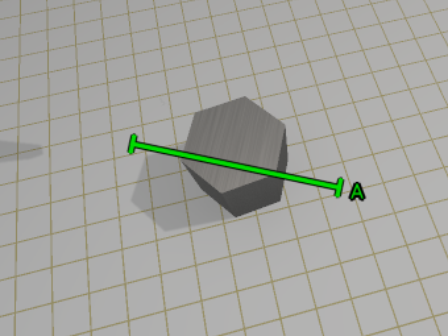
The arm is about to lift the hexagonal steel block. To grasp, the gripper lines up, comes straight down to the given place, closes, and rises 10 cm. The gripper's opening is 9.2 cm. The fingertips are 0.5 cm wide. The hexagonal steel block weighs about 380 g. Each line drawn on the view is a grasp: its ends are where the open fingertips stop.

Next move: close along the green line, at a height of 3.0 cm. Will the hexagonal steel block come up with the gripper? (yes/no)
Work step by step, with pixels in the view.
Open fingertips: (132, 143) and (339, 187)
Way in: clear.
The fingers overlap it by 0.6 cm from their tips.
Width at the pads: 3.9 cm
Once gripped, the pads press on it head-on.
Weight: about 380 g
Center of mass: (240, 159), 0.8 cm horizontally from the middle of where it's gripped
The pads can hold that.
Answer: yes
